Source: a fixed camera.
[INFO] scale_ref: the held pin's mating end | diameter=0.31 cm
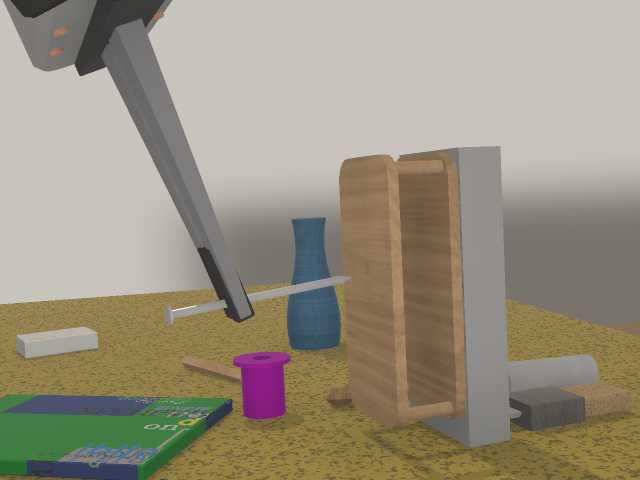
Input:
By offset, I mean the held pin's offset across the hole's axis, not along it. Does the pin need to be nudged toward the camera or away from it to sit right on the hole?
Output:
Away from it
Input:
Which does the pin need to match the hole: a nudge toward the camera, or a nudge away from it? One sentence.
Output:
It needs a nudge away from the camera.
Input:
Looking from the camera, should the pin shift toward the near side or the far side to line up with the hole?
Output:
Far side
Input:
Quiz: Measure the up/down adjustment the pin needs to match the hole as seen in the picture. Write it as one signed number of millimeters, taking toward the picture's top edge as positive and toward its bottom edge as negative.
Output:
+3.2 mm
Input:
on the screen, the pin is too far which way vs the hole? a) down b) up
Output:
a
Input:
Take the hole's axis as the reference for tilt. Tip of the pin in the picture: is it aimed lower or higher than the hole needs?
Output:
higher
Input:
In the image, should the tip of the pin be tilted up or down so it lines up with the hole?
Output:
down
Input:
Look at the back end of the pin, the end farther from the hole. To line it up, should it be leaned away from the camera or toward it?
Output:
Away
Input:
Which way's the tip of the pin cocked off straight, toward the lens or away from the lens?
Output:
Away
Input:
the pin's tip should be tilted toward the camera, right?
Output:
yes
